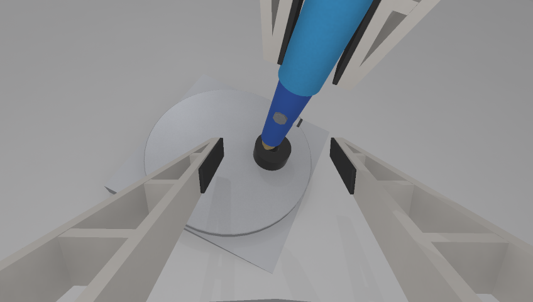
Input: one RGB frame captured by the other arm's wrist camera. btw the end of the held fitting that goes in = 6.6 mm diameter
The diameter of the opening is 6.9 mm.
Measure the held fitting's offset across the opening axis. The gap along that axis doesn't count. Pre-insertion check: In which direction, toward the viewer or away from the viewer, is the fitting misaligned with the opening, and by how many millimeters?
Toward the viewer, 15 mm
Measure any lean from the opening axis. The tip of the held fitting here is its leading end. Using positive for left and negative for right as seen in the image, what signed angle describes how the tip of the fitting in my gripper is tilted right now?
5°
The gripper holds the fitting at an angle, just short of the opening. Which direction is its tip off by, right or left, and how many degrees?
Left, 5 degrees
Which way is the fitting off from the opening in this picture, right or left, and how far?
Left, 3 mm
